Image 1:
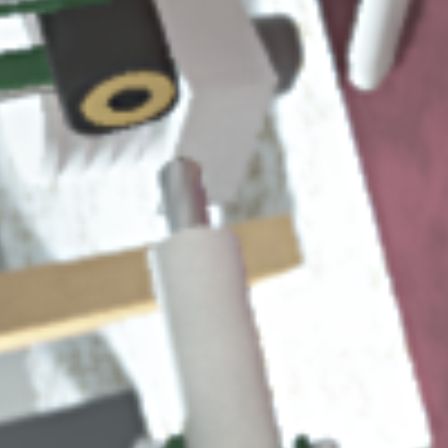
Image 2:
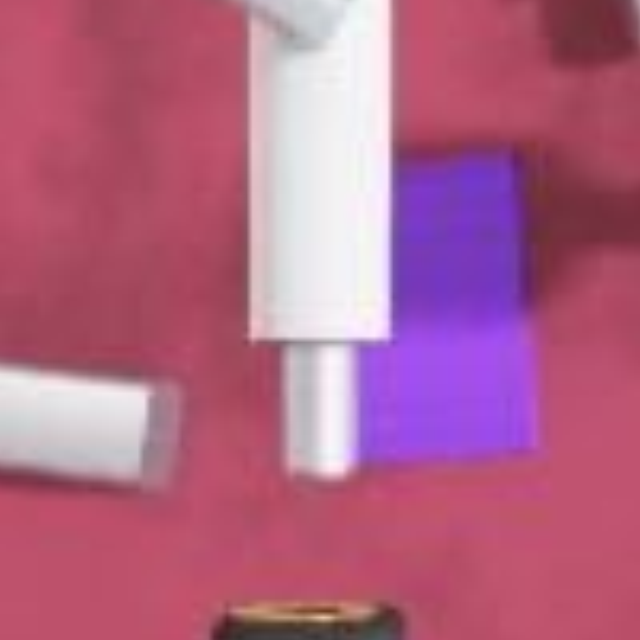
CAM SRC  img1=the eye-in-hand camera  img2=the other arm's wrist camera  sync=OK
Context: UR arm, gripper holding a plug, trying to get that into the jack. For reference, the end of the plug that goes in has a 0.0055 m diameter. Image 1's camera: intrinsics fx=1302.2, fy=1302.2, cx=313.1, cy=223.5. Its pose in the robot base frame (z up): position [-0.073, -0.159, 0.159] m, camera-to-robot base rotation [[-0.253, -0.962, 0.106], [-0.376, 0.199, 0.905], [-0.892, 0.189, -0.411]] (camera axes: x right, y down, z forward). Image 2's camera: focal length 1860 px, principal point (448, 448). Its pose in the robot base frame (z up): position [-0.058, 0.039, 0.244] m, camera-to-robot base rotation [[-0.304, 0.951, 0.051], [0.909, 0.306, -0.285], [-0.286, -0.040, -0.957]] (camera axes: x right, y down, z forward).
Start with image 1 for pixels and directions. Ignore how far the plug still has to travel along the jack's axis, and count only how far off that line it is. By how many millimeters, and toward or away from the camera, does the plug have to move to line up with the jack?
0.9 mm toward the camera.
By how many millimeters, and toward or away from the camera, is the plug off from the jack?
0.9 mm away from the camera.
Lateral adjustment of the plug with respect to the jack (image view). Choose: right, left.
Left
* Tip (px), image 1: (176, 165)
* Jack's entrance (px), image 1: (129, 99)
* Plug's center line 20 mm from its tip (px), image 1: (208, 316)
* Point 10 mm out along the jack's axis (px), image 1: (149, 168)
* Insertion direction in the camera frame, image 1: [-0.30, -0.87, 0.40]
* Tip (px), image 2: (318, 477)
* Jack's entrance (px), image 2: (305, 611)
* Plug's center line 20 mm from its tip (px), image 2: (319, 221)
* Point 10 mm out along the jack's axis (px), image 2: (305, 481)
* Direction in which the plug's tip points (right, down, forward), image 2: [-0.01, 1.00, 0.10]
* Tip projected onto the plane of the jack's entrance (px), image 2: (318, 607)
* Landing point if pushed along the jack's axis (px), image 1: (155, 96)
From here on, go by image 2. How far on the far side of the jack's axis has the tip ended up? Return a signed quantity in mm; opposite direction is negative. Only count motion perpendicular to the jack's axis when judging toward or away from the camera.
3.2
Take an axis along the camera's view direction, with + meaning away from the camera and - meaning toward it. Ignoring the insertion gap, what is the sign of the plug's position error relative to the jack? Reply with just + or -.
+
